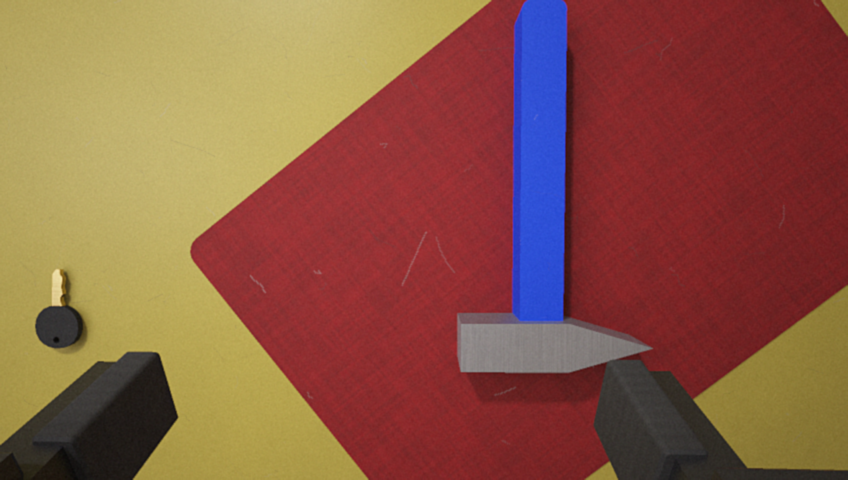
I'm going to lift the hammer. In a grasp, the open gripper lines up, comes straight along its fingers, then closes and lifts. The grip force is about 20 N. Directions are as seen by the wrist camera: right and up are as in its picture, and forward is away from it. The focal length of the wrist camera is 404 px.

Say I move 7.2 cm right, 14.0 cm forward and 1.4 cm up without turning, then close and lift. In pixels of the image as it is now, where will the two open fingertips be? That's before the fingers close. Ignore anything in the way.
(449, 272) and (617, 274)

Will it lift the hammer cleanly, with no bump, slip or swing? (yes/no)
yes

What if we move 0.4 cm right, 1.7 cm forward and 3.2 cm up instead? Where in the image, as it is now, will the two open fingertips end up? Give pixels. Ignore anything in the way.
(225, 243) and (584, 248)

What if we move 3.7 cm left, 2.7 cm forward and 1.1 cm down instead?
(103, 388) and (431, 394)

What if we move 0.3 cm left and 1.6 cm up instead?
(155, 316) and (583, 323)

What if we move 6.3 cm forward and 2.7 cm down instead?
(274, 397) and (526, 402)

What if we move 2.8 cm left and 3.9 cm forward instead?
(161, 342) and (459, 347)

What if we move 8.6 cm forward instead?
(294, 314) and (513, 318)
